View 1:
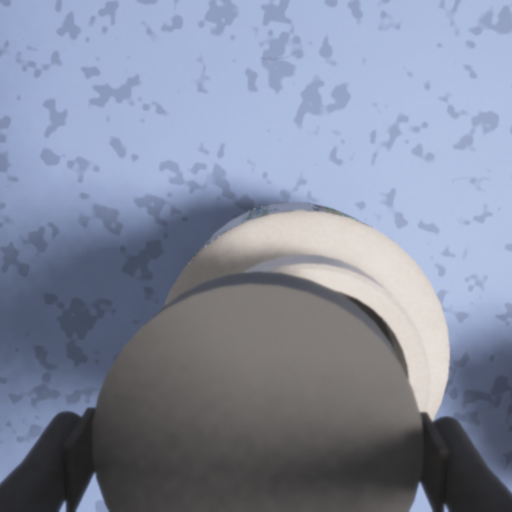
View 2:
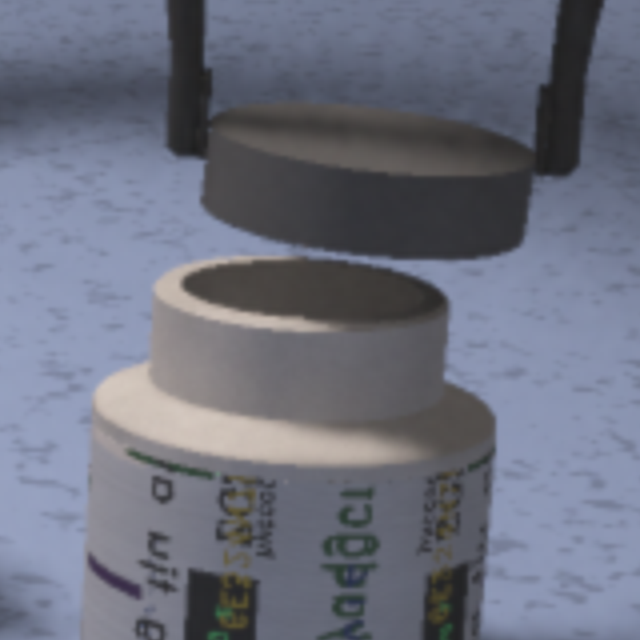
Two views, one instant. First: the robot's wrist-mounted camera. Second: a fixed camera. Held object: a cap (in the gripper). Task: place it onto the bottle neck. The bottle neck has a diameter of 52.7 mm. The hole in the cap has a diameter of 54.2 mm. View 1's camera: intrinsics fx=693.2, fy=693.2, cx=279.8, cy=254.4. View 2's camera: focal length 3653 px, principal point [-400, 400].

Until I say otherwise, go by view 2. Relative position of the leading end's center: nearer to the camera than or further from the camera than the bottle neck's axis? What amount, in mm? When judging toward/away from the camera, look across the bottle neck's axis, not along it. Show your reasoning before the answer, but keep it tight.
View 2: leading end at [361, 219], bottle neck at [301, 289]
View 1: leading end at [261, 417], bottle neck at [308, 387]
Let g be the gap along the axis, d the offset away from view 2's camera, and s the offset to the right in view 2
s ≈ 9.7 mm
In view 2 it looks 13.0 mm out along the axis: 0.97 g + 0.24 d = 13.0
In view 1 it looks 4.0 mm out along the axis: 0.31 g + 0.93 d - 0.22 s = 4.0
Solving: g = 12.8 mm, d = 2.3 mm
Answer: Further, 2.3 mm
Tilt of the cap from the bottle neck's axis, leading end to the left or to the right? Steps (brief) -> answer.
Leading end at [361, 219]
10 mm back along its center line: [368, 165]
If it were straight, that would be at [364, 165]
The difference has a component of 3.5 px to the right
At about 5.71 px/mm, that's 3.5 / 5.71 = 0.6 mm
Its back end leans asin(0.6 / 10) = 3° that way, so its leading end points to the left
Answer: Left
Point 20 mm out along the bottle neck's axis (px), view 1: [314, 420]
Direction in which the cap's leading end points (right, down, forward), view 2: [-0.07, 0.96, 0.29]
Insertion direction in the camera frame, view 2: [-0.01, 0.96, 0.28]
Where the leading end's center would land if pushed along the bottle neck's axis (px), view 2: [356, 289]
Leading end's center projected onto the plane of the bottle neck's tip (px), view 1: [262, 396]
